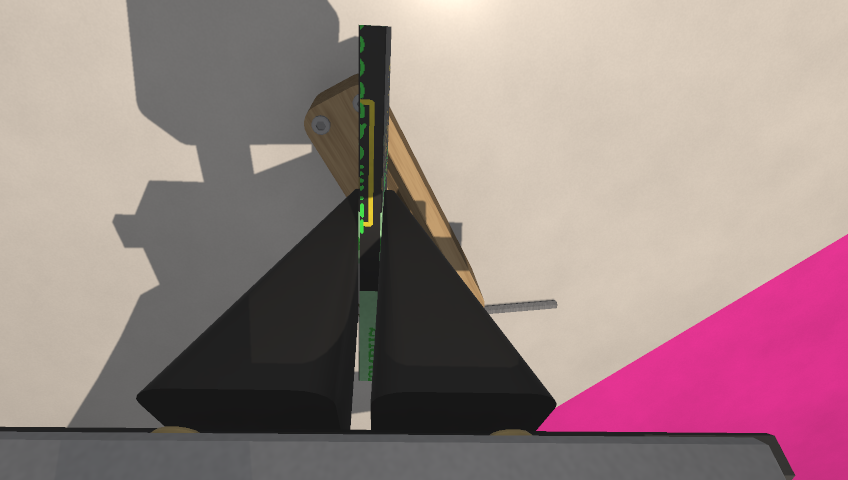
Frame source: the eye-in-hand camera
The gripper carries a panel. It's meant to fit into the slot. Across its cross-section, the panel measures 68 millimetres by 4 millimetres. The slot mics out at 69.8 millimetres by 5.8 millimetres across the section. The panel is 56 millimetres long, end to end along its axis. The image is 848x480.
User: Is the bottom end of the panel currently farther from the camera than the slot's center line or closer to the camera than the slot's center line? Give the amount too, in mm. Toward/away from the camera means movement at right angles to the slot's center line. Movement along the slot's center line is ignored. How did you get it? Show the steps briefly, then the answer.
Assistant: Leading end at x=380, y=155, slot at x=415, y=221
Gap along the axis ≈ 12.4 mm
Pushed straight in, it lands at x=380, y=142
Its miss has a component of 83.4 px closer to the camera
Scale that way ≈ 2.8 px/mm
Offset = 83.4 / 2.8 = 29.8 mm
Answer: 29.8 mm closer
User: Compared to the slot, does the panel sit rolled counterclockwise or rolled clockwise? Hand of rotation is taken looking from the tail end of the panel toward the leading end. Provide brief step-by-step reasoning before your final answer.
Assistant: Across its leading end, its midline runs from x=374, y=154 to x=387, y=155
Matched to the slot, that would run from x=374, y=158 to x=387, y=151
So it's rolled about 29° clockwise
Answer: clockwise
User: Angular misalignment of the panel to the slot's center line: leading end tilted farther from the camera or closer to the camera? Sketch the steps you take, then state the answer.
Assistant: Leading end at x=380, y=155
50 mm back along its center line: x=371, y=224
If it were straight, that would be at x=387, y=235
The difference has a component of 13.6 px closer to the camera
At about 4.63 px/mm, that's 13.6 / 4.63 = 2.9 mm
Its tail end leans asin(2.9 / 50) = 3° that way, so its leading end points farther from the camera
Answer: farther
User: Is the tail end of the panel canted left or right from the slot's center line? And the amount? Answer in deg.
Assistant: 3° left
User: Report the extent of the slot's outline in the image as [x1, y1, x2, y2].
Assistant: [359, 130, 461, 295]
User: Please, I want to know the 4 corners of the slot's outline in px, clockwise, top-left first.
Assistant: x=359, y=138, x=375, y=130, x=461, y=289, x=448, y=295
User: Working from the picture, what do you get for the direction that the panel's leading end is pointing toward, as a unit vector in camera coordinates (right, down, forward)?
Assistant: [-0.04, -0.44, 0.90]
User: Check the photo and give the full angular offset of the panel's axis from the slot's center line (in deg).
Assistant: 4
